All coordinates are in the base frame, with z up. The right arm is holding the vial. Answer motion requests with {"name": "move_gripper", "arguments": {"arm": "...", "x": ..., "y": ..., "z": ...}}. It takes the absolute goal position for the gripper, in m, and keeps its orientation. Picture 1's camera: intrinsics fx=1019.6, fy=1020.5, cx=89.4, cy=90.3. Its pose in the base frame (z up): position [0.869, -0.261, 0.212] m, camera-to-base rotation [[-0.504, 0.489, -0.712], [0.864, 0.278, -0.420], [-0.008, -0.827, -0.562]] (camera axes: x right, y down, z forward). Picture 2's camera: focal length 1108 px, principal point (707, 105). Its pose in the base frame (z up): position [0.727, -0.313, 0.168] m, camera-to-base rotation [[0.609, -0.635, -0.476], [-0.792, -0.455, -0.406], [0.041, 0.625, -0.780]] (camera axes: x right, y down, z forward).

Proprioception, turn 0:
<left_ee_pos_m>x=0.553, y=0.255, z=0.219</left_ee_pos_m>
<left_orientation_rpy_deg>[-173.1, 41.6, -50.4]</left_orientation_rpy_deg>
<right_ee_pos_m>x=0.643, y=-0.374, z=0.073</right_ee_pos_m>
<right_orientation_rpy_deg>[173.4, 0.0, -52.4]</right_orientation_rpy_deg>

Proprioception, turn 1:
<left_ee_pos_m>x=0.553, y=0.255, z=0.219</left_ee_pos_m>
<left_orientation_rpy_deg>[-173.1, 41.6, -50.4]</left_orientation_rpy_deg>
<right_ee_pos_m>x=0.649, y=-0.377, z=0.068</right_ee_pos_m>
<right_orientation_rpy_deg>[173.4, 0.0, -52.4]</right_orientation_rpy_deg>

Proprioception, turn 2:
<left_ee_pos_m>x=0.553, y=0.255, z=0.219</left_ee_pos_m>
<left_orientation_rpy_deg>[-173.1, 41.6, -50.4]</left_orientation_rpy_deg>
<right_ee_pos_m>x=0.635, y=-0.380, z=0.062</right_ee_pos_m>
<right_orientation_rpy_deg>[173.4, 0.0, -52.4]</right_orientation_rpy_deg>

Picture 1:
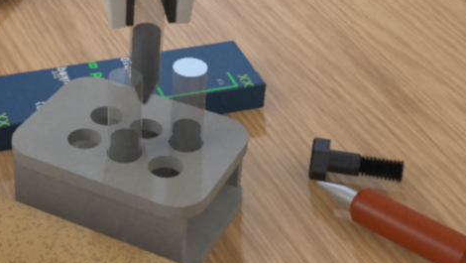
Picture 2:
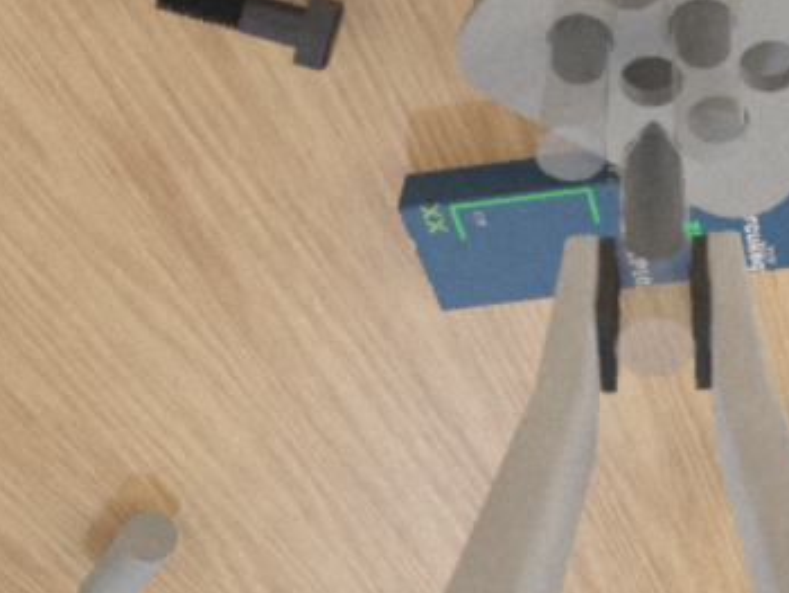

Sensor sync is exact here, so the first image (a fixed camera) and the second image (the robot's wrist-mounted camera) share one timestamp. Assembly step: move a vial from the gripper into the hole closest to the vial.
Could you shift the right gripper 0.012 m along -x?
{"name": "move_gripper", "arguments": {"arm": "right", "x": 0.623, "y": -0.380, "z": 0.062}}
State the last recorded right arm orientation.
[173.4, 0.0, -52.4]
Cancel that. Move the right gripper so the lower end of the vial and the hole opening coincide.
{"name": "move_gripper", "arguments": {"arm": "right", "x": 0.638, "y": -0.377, "z": 0.055}}
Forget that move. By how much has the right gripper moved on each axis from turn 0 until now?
x=-0.008, y=-0.006, z=-0.011
